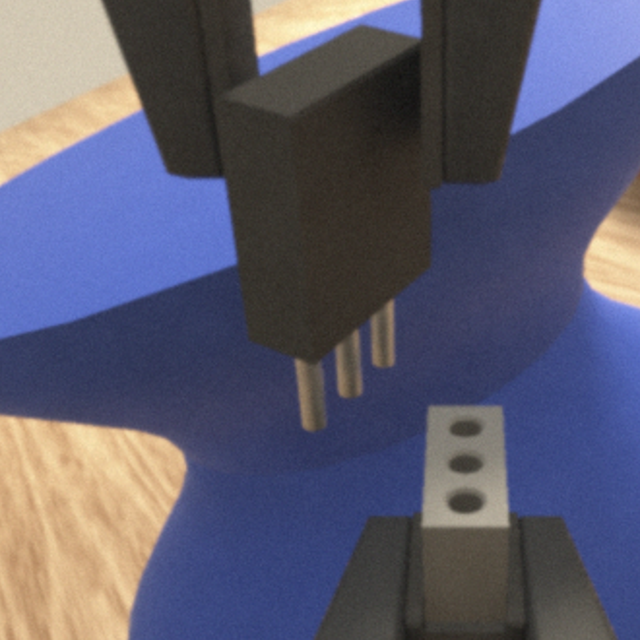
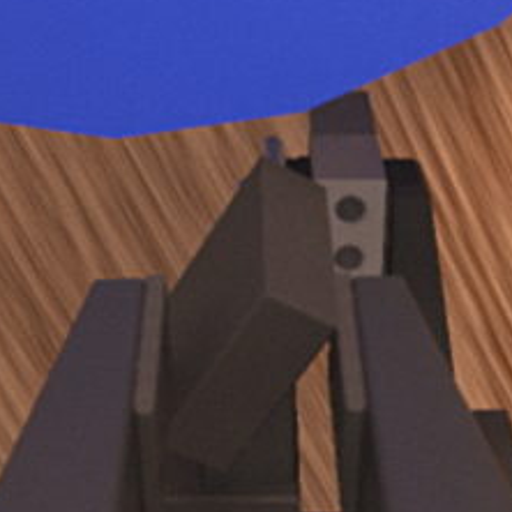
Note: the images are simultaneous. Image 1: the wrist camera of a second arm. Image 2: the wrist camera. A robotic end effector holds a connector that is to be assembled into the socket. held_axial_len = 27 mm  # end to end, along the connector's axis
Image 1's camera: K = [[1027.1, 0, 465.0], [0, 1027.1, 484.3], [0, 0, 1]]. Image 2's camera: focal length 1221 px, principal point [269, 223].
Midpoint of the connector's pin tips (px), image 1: [350, 390]
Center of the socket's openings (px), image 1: [465, 461]
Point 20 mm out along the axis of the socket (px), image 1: [465, 221]
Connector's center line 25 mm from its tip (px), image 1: [330, 100]
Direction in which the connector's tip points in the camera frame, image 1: [-0.02, 0.73, 0.68]
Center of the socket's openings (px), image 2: [348, 259]
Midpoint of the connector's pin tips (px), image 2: [243, 188]
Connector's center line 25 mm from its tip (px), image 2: [244, 367]
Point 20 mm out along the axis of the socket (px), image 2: [363, 379]
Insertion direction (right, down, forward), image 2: [0.00, -0.45, 0.89]
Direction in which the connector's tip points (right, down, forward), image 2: [-0.02, -0.54, 0.84]
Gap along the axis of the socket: 1.6 mm
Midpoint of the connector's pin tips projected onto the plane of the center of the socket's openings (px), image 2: [244, 181]
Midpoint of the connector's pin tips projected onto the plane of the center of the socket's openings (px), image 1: [351, 406]

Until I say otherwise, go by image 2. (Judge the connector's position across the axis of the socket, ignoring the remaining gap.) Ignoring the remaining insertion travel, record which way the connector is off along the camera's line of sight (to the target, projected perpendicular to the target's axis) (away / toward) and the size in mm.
Toward, 8.6 mm

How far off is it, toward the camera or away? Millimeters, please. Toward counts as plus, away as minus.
+8.6 mm

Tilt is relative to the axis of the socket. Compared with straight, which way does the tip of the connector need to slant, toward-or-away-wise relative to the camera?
Away from the camera

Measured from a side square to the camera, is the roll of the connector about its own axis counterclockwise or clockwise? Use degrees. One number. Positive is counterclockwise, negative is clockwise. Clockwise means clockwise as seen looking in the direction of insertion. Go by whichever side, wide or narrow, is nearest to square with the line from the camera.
-29.9

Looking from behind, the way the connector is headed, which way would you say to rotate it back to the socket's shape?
Counterclockwise.

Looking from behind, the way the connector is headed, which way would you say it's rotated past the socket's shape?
Clockwise.

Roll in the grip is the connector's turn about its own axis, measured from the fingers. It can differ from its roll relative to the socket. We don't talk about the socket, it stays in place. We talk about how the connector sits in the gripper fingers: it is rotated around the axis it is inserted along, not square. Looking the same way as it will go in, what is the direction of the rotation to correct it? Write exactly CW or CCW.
CCW

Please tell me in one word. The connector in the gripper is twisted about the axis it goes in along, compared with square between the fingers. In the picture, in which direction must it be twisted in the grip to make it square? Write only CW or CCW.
CCW

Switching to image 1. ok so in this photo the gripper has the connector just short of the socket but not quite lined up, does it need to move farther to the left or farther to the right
farther to the right

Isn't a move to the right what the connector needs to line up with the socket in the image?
Yes
